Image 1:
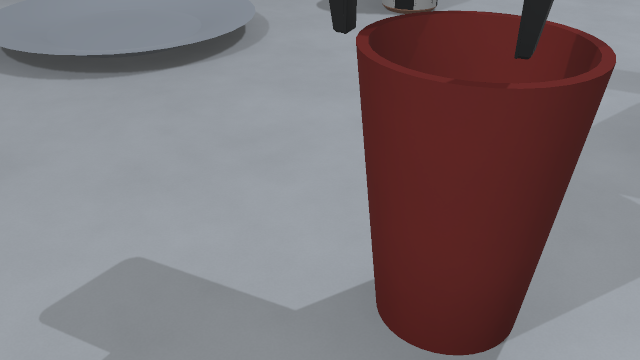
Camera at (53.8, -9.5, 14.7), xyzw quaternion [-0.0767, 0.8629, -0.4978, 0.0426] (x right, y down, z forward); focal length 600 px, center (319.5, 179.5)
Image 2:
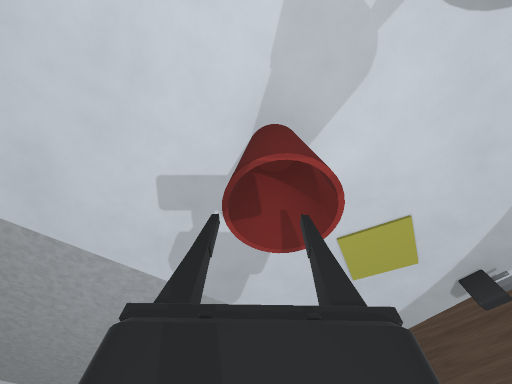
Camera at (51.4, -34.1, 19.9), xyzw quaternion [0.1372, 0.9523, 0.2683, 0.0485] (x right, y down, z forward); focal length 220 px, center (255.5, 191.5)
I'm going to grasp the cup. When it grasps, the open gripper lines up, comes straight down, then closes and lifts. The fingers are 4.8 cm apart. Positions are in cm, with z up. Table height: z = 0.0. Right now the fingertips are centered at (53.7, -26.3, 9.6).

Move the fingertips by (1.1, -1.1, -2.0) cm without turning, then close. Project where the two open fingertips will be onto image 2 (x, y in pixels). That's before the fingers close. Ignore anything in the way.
(202, 189) and (275, 190)

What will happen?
It's held firmly, and lifts cleanly.

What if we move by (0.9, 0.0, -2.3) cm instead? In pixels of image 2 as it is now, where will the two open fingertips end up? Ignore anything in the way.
(212, 200) and (282, 200)

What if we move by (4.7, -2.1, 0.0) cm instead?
(131, 208) and (213, 209)

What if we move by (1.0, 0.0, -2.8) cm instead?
(212, 196) and (280, 197)

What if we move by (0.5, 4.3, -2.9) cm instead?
(239, 237) and (298, 238)
